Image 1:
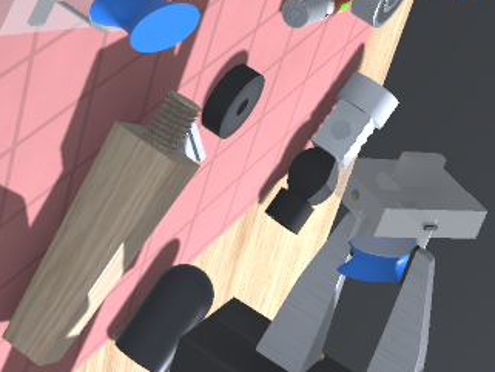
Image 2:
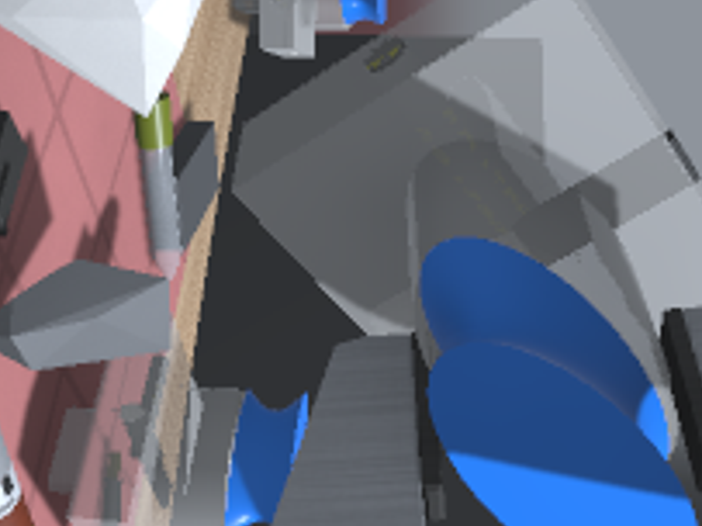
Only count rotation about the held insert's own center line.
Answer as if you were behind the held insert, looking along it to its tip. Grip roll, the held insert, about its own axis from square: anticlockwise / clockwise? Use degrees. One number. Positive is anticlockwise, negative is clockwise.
31
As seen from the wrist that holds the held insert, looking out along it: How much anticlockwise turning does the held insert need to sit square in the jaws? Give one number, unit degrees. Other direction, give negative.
-31
